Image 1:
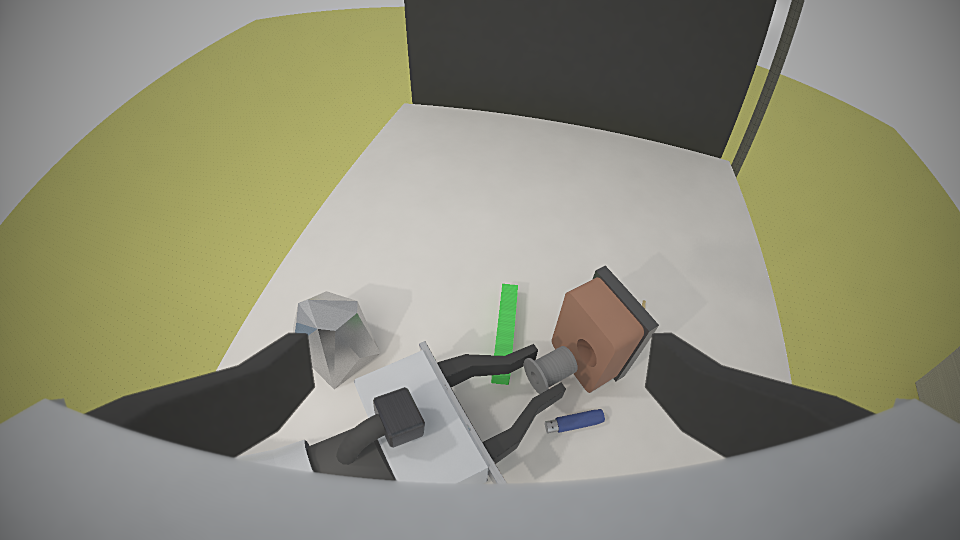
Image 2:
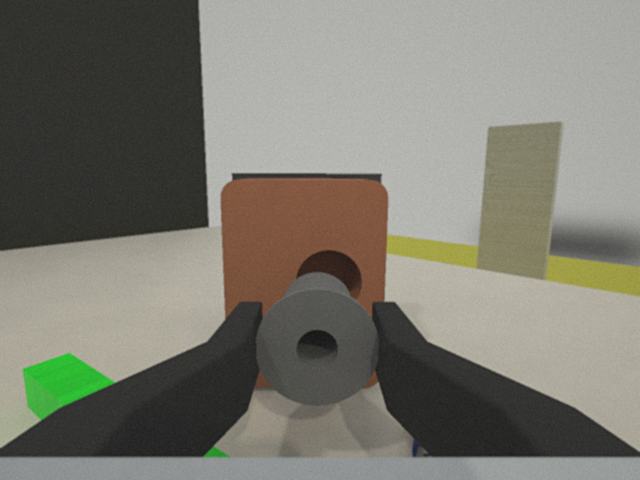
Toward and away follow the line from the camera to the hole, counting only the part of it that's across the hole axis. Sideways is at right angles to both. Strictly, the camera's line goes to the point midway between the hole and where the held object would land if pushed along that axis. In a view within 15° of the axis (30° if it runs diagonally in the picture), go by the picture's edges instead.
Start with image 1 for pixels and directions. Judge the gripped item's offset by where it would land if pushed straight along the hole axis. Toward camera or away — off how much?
5 mm away from the camera.
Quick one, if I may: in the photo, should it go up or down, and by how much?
Down, 3 mm
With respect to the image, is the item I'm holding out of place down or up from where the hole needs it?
up
